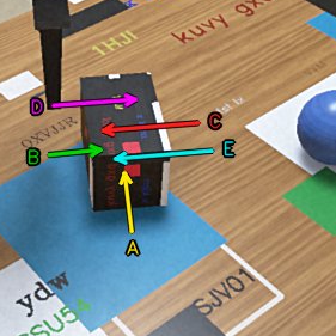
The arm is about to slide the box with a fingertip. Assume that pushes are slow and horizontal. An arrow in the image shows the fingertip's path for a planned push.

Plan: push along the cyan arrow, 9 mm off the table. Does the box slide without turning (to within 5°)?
Yes
